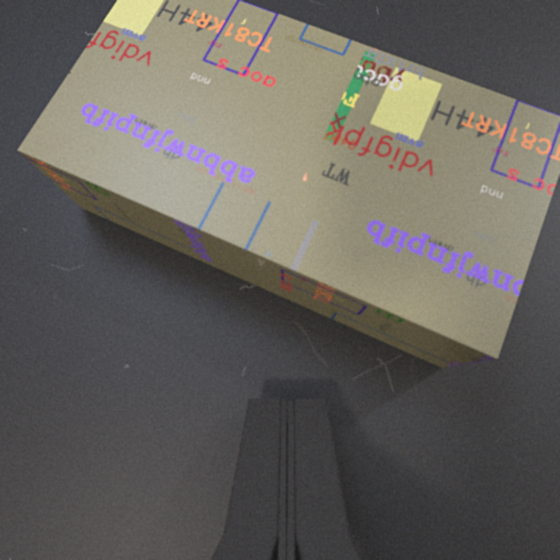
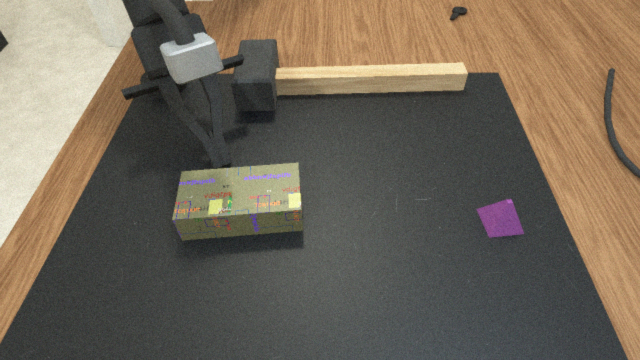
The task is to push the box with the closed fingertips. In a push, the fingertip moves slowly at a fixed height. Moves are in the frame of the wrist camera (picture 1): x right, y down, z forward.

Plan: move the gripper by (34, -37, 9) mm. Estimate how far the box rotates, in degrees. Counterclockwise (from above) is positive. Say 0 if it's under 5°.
25

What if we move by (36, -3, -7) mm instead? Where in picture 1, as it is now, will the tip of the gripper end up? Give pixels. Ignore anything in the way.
(461, 414)

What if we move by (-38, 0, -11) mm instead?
(96, 435)

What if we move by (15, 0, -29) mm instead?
(387, 476)
